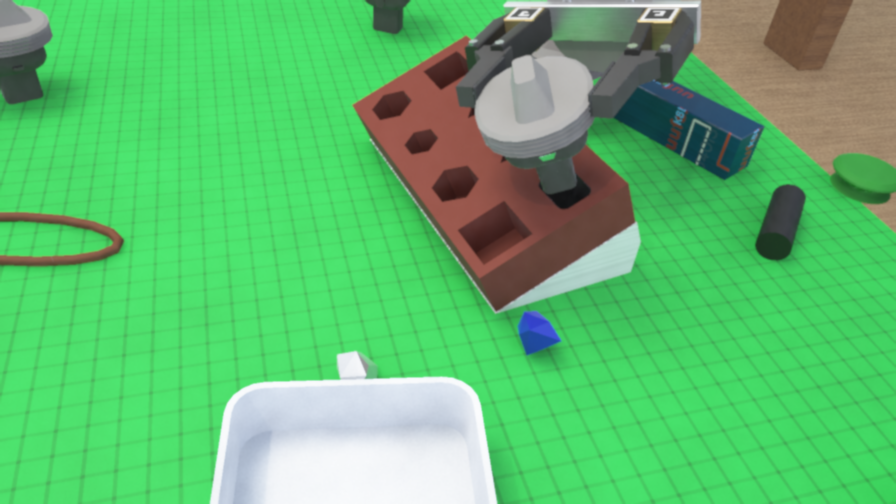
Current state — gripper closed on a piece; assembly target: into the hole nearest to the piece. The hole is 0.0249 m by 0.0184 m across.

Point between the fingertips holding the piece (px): (530,101)
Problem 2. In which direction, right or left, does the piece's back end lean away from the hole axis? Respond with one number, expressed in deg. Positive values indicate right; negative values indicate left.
-2
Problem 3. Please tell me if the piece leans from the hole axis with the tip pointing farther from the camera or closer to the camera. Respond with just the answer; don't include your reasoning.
Closer
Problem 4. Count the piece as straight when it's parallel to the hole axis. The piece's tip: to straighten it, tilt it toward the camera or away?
Away, by 3°.
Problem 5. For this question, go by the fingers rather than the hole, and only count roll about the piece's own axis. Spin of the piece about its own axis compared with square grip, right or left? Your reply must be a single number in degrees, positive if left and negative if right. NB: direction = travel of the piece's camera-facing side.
-27
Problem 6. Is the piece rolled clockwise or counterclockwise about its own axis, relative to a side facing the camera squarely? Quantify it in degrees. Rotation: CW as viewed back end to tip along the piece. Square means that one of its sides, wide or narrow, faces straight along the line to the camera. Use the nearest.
5 degrees clockwise
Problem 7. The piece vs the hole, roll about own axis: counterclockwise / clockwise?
Clockwise
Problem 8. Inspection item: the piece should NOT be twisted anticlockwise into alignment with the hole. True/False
False
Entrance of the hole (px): (564,187)
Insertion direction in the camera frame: [0.31, 0.58, 0.75]
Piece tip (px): (558,175)
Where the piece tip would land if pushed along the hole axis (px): (560,183)
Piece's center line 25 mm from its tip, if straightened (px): (548,141)
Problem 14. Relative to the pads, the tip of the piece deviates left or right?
Right
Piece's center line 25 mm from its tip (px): (546,139)
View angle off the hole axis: 42 degrees
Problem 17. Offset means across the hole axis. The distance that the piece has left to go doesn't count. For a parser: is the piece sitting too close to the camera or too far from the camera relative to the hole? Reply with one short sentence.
It is too far from the camera.
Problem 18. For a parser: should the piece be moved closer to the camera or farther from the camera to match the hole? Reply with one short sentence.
It should be moved closer to the camera.
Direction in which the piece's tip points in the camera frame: [0.34, 0.62, 0.71]
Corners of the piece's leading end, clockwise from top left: (540,165), (571,157), (577,187), (545,195)
